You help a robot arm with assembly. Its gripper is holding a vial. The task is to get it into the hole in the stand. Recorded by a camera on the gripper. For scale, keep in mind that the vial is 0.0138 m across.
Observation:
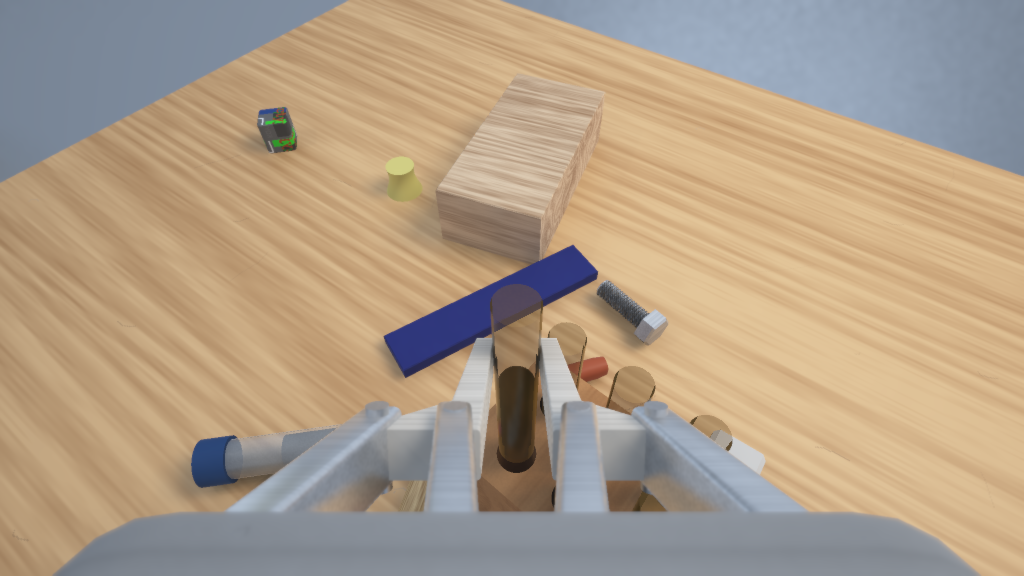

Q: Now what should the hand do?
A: It's lined up and straight, so guide it straight in.
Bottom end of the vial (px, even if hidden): [516, 446]
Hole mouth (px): [516, 453]
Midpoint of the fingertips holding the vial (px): [516, 355]
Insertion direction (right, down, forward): [0.00, 0.62, 0.78]
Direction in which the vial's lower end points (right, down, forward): [0.00, 0.62, 0.78]
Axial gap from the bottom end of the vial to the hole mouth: 7.0 mm
